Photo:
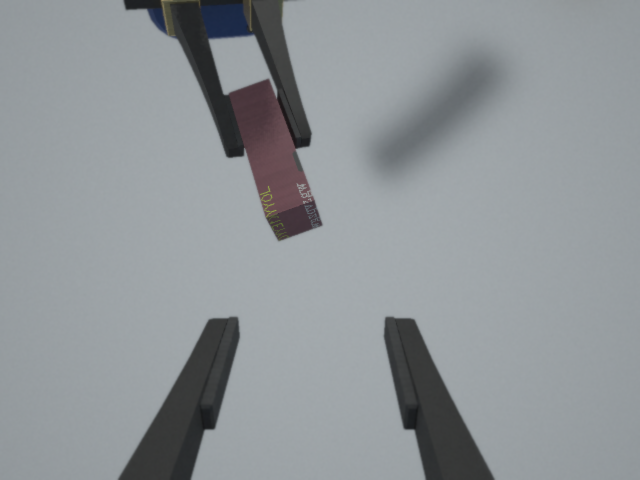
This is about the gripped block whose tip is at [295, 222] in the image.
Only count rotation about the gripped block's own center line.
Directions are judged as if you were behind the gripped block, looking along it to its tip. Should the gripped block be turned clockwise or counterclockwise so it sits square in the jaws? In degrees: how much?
17 deg counterclockwise

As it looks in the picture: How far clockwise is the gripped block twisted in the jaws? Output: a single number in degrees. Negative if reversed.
-17
